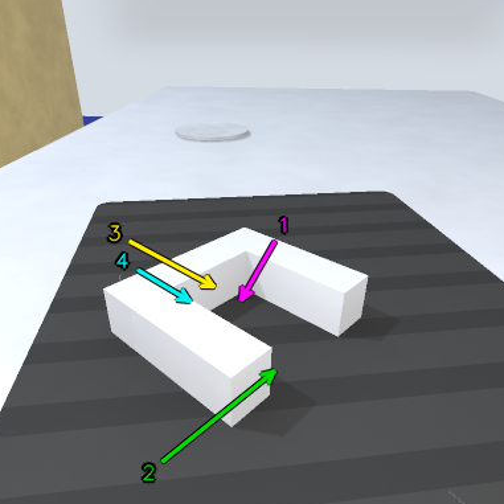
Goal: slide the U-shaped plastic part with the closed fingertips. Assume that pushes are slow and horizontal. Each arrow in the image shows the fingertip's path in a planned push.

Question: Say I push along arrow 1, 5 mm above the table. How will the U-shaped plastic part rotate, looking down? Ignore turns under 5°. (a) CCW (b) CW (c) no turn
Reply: c
